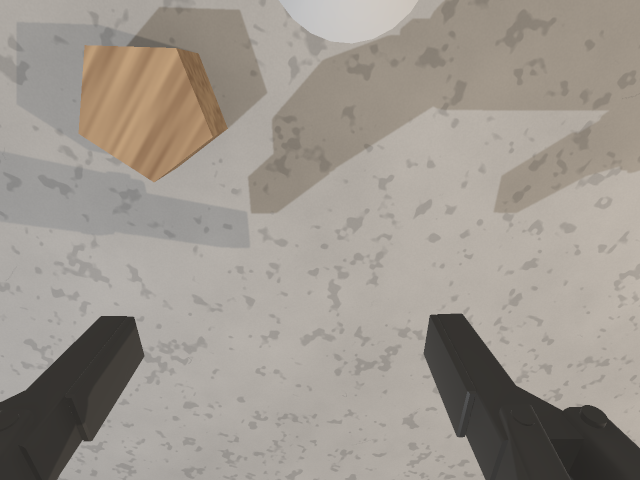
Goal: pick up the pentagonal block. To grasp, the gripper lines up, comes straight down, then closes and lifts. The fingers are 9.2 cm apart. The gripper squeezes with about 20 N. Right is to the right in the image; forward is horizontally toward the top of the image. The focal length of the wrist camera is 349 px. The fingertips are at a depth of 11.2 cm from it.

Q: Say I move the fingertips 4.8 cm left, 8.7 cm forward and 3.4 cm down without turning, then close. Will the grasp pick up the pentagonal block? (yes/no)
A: yes
